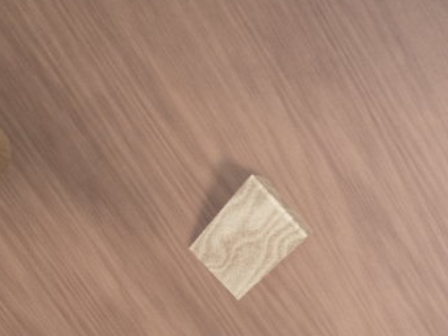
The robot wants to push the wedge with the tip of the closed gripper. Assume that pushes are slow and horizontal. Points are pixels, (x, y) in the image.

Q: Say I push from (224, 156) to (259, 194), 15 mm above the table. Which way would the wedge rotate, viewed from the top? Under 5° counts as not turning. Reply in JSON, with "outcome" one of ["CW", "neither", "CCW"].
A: {"outcome": "CW"}
